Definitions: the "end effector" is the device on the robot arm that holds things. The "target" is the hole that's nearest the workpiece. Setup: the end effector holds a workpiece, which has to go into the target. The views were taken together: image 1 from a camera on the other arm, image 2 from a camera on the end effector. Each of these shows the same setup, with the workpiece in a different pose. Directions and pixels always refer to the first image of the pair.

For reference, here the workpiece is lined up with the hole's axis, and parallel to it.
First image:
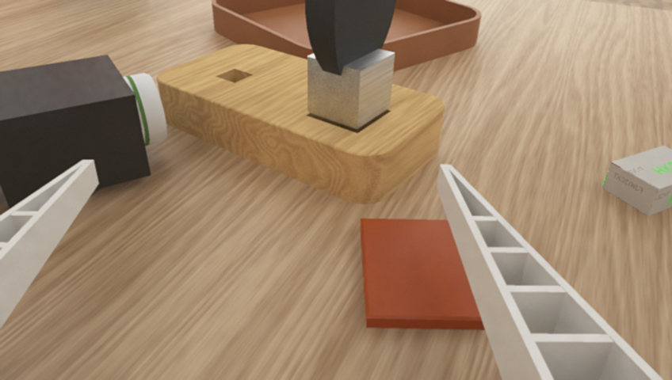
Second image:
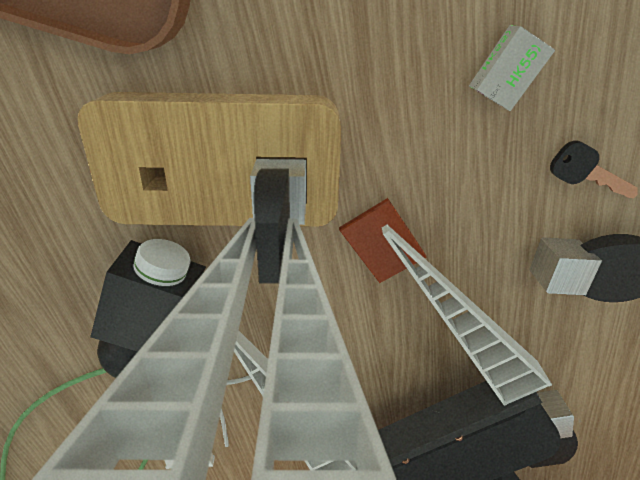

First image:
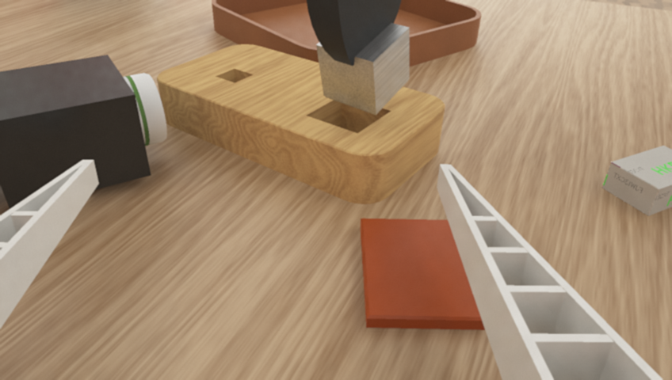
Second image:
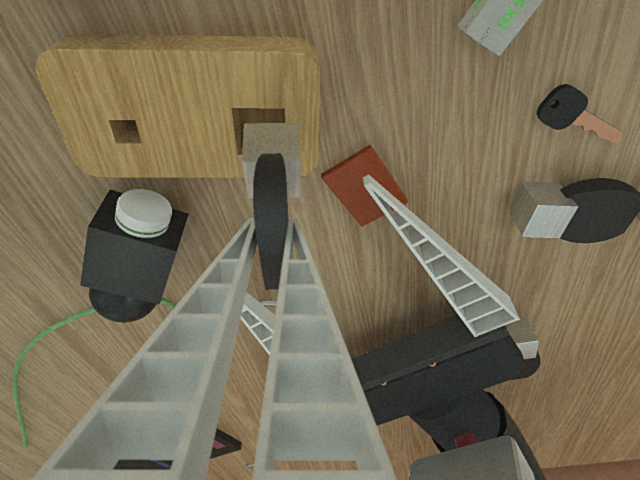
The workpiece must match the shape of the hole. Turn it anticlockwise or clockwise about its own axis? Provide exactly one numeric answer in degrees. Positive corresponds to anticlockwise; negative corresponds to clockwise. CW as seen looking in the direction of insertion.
0
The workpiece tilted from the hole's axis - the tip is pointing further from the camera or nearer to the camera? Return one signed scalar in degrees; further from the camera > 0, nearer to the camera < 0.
14
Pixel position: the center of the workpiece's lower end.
x=366, y=89
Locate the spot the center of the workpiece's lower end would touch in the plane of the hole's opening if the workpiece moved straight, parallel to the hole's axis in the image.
x=365, y=116
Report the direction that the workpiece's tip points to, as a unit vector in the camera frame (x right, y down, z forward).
[0.11, 0.68, 0.73]

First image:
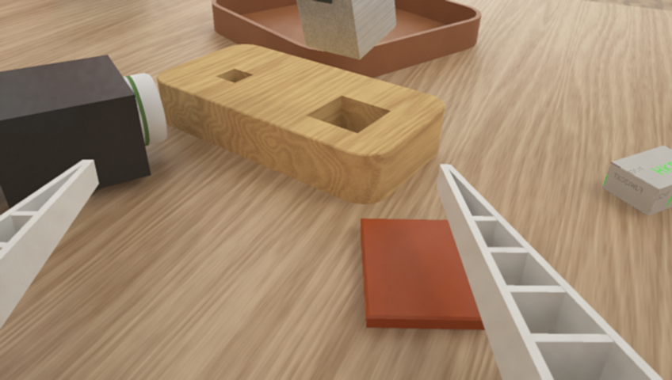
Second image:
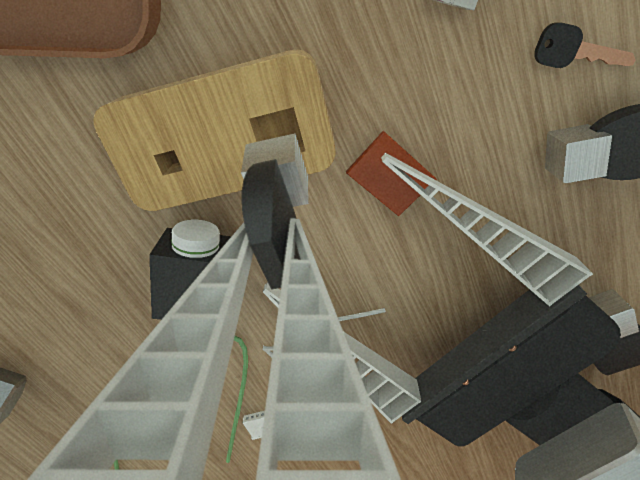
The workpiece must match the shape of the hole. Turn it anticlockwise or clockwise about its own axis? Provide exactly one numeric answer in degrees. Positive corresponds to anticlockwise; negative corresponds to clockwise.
1
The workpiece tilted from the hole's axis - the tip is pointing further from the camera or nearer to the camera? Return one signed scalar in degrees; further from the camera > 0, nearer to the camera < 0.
12
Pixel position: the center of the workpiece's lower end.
x=351, y=37
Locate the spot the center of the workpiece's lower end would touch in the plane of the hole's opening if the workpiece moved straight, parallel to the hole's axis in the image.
x=348, y=116
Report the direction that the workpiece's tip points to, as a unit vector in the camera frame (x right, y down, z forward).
[0.17, 0.70, 0.69]
